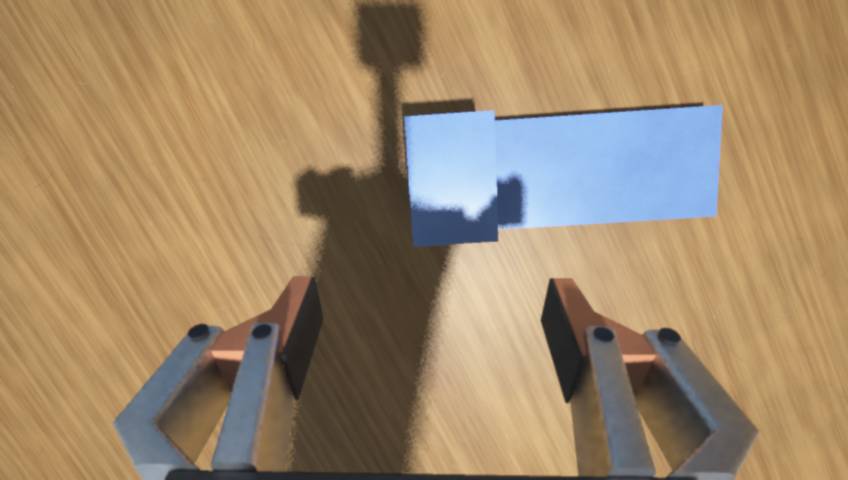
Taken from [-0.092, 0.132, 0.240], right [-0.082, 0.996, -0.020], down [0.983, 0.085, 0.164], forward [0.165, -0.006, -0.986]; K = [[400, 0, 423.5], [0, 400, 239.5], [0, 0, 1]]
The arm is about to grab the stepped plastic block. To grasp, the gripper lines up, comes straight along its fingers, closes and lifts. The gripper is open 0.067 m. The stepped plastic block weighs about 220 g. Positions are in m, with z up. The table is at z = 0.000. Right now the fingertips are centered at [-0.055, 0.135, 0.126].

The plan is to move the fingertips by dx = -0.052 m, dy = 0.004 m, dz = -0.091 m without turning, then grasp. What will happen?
It's held firmly, and lifts cleanly.

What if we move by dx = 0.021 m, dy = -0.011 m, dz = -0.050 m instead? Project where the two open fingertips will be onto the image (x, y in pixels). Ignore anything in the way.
[324, 306] and [479, 308]

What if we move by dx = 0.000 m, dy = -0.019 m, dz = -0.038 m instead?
[299, 264] and [470, 265]
